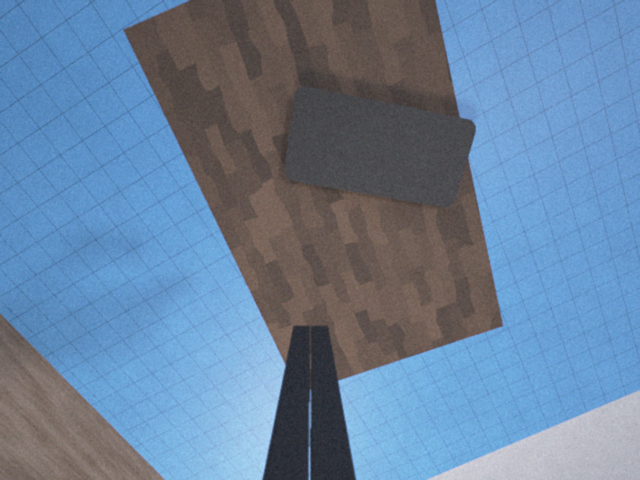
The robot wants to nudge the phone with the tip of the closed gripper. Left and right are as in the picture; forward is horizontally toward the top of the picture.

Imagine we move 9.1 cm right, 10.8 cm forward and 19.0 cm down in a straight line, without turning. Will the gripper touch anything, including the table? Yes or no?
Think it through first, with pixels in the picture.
Path of the gripper's tip: (310, 353) to (406, 117)
Height above the table: 16.9 cm to -2.1 cm
After 19.9 cm, a finger hits the phone at (408, 118).
Answer: Yes
